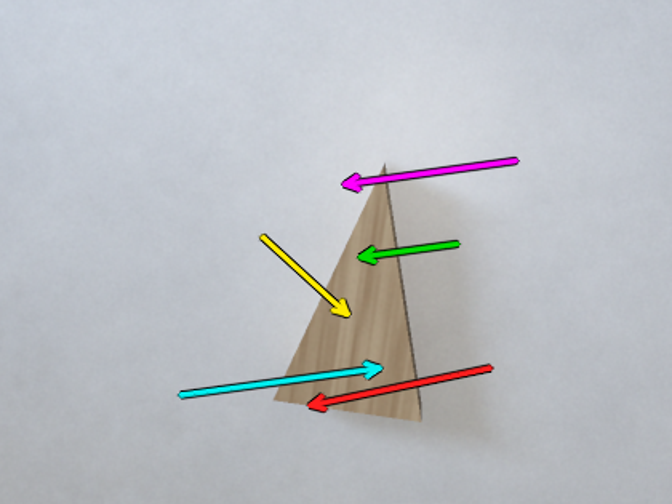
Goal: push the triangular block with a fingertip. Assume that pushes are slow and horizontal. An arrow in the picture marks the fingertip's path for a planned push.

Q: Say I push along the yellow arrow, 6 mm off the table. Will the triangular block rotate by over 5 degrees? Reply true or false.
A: false
